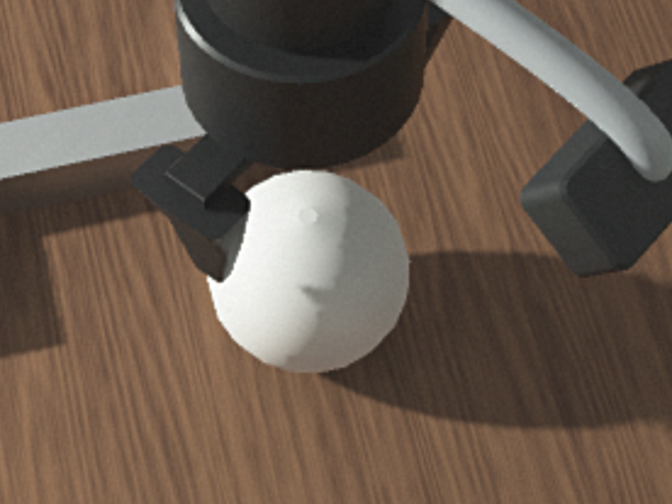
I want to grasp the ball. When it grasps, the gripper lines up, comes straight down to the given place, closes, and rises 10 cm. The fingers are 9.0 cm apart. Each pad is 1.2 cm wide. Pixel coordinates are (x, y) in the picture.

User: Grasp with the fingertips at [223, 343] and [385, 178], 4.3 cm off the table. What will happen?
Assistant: It's held firmly, and lifts cleanly.
